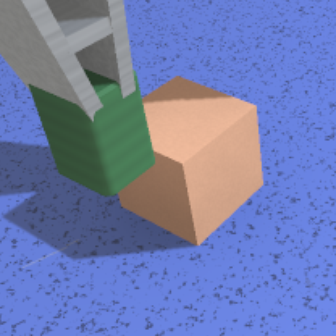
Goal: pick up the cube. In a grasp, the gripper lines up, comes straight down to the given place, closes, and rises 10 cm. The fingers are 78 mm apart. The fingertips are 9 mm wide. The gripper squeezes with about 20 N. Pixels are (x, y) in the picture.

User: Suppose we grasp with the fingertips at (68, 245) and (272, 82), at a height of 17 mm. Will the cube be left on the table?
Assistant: No
